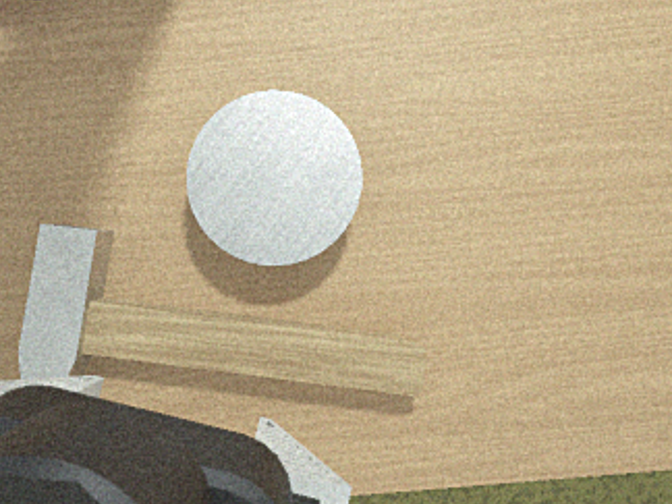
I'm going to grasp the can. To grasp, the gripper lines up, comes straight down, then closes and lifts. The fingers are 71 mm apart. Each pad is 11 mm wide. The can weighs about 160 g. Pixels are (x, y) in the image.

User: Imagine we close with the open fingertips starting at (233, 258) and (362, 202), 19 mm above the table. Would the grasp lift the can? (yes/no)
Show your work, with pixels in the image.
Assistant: Way in: a finger hits the can at (224, 249).
Answer: no
